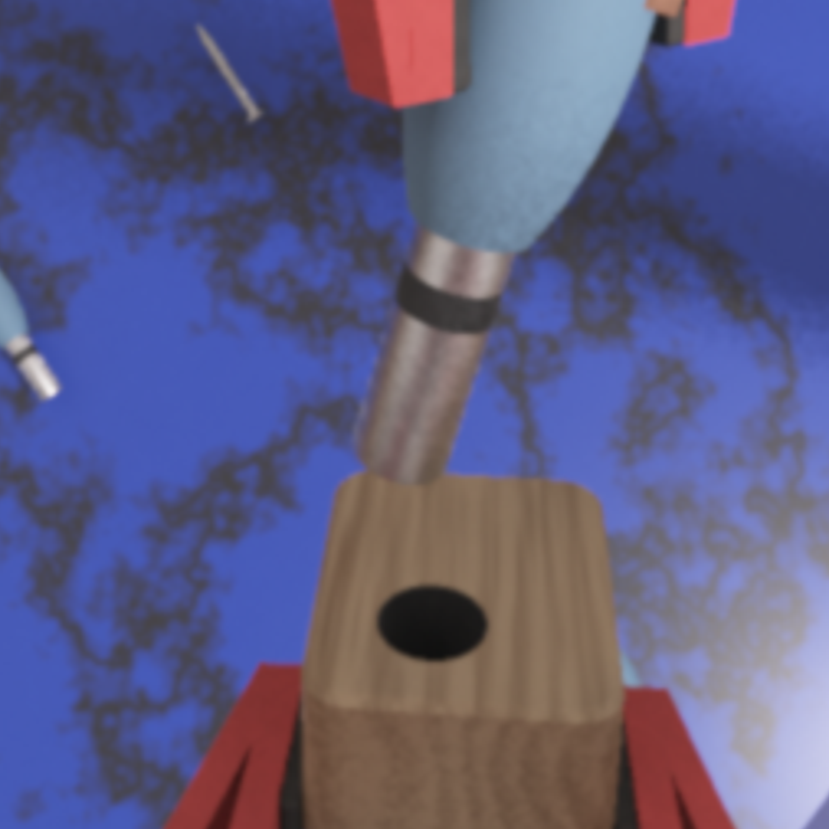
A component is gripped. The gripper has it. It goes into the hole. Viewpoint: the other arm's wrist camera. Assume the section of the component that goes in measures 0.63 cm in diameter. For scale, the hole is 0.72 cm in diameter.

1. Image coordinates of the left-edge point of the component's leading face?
(350, 444)
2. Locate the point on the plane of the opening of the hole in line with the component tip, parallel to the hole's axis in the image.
(396, 614)
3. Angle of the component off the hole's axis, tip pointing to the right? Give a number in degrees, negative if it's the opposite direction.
-14.1
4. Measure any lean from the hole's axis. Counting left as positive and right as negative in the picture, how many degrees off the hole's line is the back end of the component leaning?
-14.1°
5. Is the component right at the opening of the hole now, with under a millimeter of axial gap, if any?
no
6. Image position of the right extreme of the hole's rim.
(486, 623)
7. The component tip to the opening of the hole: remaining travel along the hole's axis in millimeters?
12 mm
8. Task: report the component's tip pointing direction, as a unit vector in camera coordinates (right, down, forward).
[-0.25, 0.91, 0.32]
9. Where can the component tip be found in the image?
(398, 455)
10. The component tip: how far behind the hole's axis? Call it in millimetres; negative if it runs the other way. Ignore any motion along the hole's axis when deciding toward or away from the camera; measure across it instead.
+1
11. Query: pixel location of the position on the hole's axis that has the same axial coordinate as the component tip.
(436, 461)
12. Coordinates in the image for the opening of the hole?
(432, 621)
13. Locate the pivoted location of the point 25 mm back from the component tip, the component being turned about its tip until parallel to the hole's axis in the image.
(403, 86)
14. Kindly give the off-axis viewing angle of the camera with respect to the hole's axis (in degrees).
49.8 degrees
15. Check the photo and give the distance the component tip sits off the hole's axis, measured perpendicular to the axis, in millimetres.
2 mm
